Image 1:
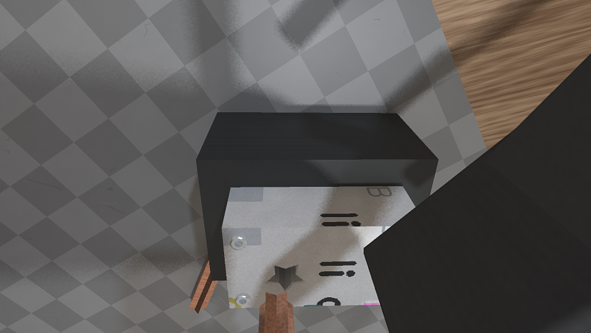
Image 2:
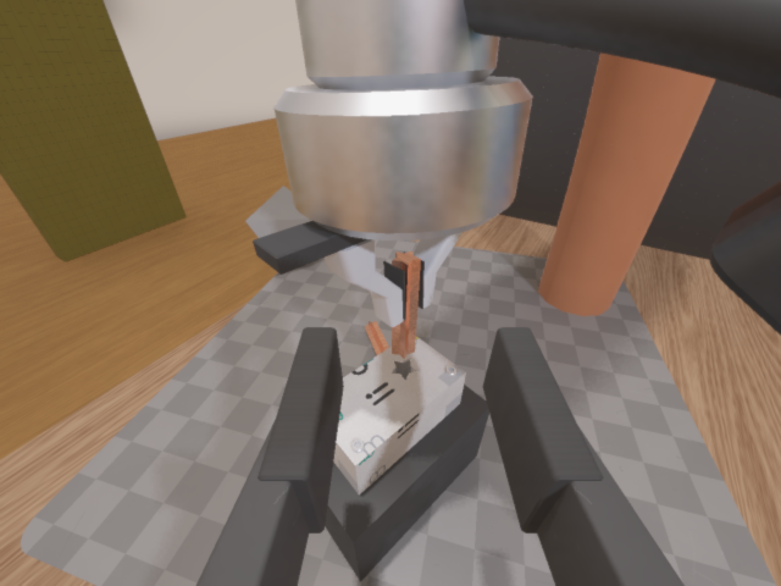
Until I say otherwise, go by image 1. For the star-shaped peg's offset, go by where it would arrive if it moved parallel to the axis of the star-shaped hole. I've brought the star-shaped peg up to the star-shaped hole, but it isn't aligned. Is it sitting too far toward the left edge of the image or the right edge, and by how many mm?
The left edge, 3.4 mm

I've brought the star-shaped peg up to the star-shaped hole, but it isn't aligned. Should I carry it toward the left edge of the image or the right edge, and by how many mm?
The right edge, 3.4 mm

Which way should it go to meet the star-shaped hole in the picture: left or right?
Right

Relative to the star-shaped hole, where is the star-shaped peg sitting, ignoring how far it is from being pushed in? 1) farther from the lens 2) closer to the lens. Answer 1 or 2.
1
